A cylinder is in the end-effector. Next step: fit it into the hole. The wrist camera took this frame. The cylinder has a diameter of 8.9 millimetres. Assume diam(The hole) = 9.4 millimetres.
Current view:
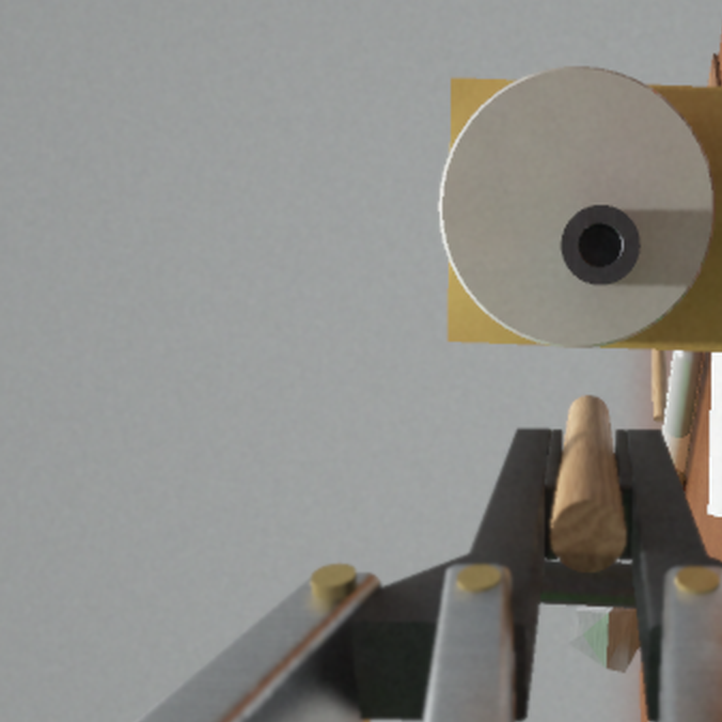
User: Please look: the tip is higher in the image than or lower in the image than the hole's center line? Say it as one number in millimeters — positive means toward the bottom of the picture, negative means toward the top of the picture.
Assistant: 37.1
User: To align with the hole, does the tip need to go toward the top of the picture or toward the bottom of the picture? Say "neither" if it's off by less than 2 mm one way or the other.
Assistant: Up
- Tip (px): [588, 415]
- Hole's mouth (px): [600, 245]
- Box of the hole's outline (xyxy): [579, 223, 621, 266]
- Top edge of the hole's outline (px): [600, 223]
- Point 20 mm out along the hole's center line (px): [601, 241]
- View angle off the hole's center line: 2 deg
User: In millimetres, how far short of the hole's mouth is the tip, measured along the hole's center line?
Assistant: Hard to tell from nearly end-on: about 0 to 14 mm. A look from the side would help.
